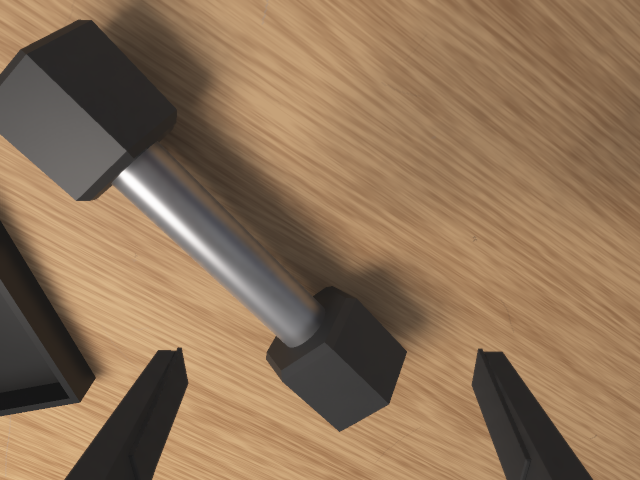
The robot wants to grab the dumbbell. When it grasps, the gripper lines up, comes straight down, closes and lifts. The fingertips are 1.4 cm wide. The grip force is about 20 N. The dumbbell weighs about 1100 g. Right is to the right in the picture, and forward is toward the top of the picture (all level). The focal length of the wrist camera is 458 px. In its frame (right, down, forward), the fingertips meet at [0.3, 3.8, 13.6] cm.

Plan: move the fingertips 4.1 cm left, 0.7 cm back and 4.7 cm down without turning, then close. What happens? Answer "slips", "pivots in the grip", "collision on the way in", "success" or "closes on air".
closes on air

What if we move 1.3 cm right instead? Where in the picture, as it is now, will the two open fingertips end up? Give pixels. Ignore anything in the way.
[227, 366] and [517, 367]

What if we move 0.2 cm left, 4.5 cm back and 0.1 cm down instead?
[197, 463] and [447, 465]

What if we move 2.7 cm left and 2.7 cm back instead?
[113, 426] and [376, 428]

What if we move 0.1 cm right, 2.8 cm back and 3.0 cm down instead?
[220, 367] and [445, 368]

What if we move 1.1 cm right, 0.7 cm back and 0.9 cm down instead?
[231, 363] and [498, 364]

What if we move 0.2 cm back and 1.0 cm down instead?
[195, 348] and [464, 349]

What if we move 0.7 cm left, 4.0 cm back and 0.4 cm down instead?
[182, 447] and [431, 449]
